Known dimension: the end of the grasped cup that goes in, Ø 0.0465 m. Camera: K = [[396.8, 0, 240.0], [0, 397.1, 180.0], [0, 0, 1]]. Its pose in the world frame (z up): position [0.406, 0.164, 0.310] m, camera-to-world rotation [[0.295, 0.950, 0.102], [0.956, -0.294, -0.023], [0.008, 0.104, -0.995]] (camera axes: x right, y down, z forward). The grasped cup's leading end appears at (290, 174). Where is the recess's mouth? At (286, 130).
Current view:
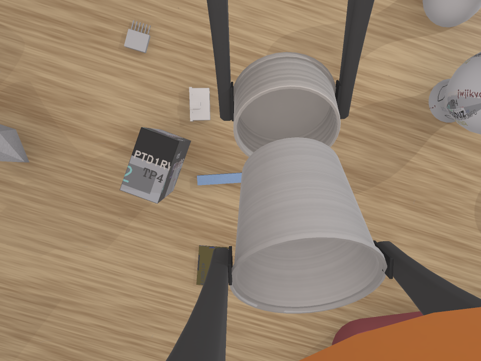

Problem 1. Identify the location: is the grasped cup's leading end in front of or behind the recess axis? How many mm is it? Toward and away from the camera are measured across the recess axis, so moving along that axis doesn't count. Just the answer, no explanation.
5 mm behind
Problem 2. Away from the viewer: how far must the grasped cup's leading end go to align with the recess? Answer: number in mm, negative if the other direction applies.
-5
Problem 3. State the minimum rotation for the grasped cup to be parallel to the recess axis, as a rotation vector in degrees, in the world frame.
[2, 0, -1]
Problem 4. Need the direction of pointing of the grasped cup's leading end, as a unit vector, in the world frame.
[-0.65, 0.18, -0.74]
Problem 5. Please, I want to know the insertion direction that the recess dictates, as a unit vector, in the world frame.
[-0.64, 0.21, -0.74]
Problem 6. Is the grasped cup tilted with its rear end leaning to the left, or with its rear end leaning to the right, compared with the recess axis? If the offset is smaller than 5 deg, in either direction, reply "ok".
ok
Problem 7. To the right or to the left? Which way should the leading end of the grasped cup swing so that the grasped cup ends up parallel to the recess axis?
right
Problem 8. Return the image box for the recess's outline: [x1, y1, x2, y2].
[236, 89, 337, 165]
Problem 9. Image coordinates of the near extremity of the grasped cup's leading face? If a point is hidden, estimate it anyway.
(287, 138)
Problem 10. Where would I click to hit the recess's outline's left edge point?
(237, 136)
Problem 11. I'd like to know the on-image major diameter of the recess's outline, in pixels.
101
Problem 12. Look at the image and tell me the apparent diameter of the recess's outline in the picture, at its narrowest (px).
76
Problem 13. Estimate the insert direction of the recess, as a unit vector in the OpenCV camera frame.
[0.01, -0.75, 0.66]
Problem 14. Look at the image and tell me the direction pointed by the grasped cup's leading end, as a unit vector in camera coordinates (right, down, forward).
[-0.03, -0.74, 0.67]
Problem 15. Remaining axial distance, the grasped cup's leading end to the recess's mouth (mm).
25 mm
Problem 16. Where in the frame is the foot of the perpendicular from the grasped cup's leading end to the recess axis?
(290, 167)
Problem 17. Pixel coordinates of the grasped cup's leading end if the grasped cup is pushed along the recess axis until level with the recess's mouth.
(286, 137)
